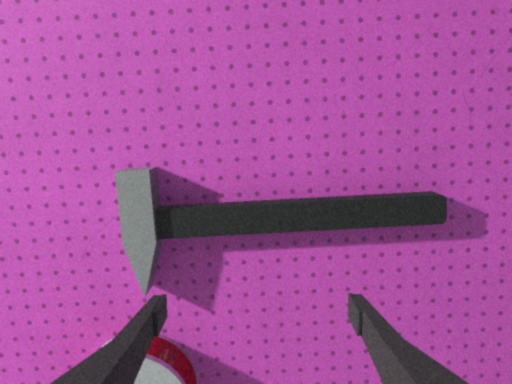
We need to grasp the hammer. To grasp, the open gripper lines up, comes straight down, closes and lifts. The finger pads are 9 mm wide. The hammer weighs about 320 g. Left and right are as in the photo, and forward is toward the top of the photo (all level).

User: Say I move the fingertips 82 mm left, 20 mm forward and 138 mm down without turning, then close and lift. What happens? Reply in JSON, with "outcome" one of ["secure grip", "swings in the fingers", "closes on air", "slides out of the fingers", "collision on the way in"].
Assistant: {"outcome": "secure grip"}

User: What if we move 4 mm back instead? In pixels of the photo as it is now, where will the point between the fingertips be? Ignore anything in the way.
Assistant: (257, 315)

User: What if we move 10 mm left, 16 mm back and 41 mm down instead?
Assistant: (235, 299)
